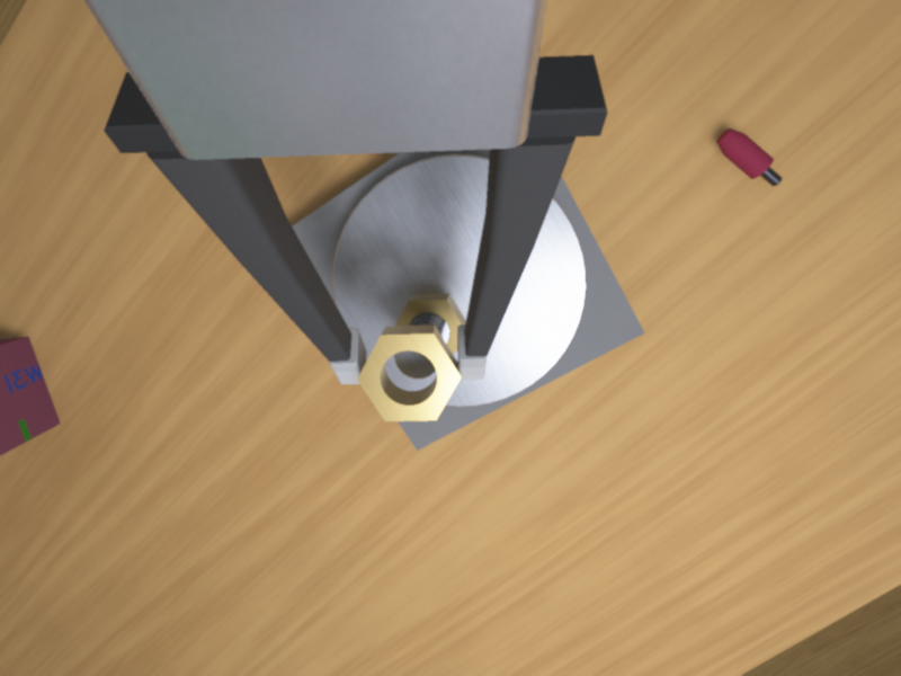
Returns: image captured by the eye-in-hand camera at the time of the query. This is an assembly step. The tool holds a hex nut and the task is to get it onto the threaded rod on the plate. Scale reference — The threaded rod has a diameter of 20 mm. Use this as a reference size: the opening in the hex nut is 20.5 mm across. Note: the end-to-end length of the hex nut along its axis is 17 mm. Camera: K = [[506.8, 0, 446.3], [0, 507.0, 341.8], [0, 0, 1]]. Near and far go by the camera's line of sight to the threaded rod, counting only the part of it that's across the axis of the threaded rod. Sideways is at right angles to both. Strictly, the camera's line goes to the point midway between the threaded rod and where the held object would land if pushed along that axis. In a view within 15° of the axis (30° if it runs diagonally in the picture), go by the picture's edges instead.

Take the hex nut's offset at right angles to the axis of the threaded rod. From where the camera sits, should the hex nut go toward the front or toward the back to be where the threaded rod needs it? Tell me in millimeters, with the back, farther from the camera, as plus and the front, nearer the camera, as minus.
+1 mm
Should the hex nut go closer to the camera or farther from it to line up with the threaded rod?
Farther
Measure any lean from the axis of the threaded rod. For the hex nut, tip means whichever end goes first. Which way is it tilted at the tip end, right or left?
left
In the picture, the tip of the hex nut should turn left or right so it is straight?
right
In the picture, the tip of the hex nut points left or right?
left
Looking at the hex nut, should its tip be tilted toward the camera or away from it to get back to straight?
toward
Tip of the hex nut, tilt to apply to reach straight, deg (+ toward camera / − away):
6°
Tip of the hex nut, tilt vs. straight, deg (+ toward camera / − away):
-6°
